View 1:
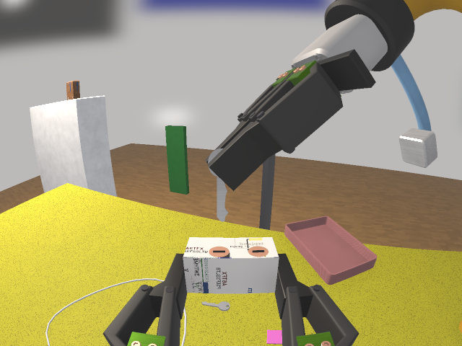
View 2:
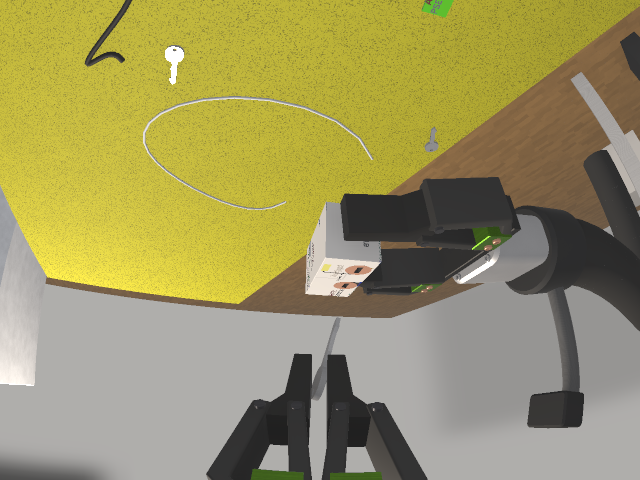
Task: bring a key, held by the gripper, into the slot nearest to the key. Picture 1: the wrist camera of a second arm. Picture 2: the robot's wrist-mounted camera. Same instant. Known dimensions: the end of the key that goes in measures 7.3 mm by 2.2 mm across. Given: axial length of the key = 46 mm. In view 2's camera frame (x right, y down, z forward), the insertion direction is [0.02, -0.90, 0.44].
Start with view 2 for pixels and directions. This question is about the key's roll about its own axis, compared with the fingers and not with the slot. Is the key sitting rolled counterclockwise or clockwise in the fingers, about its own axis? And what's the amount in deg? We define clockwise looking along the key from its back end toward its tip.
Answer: Clockwise, 12°
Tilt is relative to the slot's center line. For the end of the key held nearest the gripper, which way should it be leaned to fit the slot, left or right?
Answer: right
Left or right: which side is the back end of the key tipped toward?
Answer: Left
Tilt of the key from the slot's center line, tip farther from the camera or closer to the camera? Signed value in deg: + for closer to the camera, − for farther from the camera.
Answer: -4
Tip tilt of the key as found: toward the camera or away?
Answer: As found, the tip is tilted 4° away from the camera.
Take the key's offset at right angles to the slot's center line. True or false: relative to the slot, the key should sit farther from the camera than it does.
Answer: True
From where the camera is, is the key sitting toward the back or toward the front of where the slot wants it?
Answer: front
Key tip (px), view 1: (222, 221)
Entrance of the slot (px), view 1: (219, 251)
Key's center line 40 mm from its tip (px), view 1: (222, 157)
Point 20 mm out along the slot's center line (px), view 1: (218, 223)
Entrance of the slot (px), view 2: (345, 285)
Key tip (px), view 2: (338, 318)
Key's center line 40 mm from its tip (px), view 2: (317, 389)
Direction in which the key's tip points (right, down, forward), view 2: [0.29, -0.84, 0.46]
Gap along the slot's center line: 19.7 mm
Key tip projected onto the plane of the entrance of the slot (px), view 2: (338, 283)
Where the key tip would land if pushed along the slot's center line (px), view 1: (223, 248)
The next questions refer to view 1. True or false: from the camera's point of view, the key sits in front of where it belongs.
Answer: False
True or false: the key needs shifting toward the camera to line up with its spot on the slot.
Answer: True
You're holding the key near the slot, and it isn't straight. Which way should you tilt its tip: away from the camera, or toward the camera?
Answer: away
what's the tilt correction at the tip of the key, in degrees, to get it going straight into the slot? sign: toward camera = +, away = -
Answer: -16°
